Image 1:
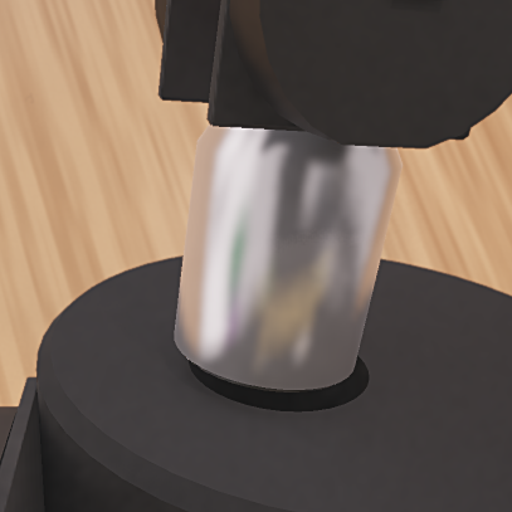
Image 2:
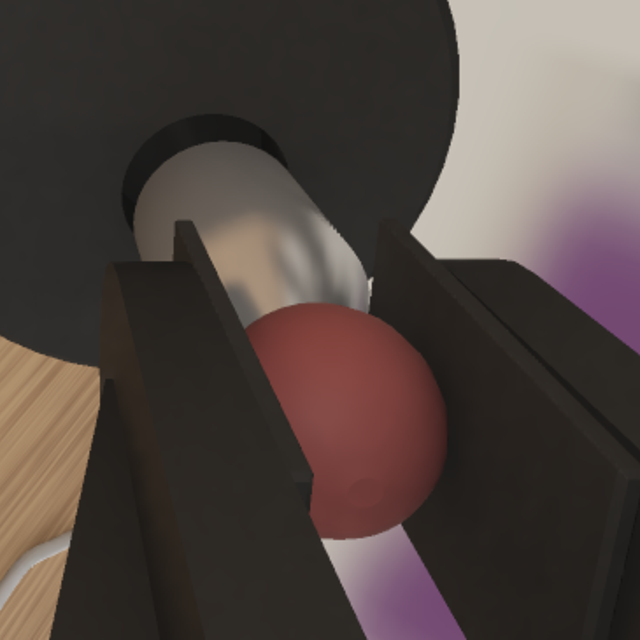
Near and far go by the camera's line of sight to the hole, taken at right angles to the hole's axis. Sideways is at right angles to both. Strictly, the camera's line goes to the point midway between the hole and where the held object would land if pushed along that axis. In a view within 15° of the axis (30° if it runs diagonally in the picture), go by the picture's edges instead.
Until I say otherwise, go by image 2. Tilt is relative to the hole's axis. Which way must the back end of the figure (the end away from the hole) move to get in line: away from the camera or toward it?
Away from the camera
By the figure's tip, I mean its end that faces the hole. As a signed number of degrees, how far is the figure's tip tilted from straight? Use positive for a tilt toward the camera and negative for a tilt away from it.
-5°
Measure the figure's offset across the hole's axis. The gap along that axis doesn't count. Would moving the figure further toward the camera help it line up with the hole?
Yes
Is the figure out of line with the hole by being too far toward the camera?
No
